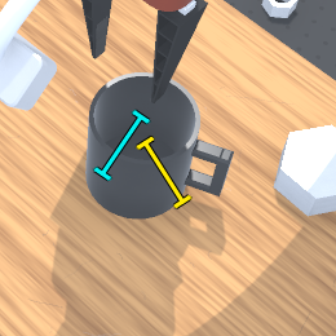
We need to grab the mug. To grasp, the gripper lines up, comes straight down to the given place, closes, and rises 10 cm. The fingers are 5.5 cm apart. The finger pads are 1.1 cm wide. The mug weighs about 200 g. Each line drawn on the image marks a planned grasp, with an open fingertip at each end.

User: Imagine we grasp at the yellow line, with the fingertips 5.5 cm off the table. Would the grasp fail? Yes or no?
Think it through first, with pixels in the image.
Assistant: Open fingertips: (145, 142) and (182, 201)
Way in: clear.
The fingers overlap it by 2.4 cm from their tips.
Width at the pads: 0.4 cm
Once gripped, the pads press on it head-on.
Weight: about 200 g
Center of mass: (146, 154), 3.4 cm horizontally from the middle of where it's gripped
The pads can hold that.
Answer: No
